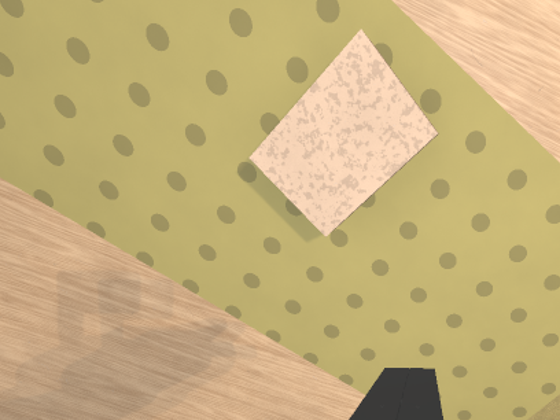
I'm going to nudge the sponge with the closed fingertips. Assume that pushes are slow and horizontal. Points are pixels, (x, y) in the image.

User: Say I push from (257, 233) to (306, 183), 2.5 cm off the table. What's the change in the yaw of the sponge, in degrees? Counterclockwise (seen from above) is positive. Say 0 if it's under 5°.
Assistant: 0
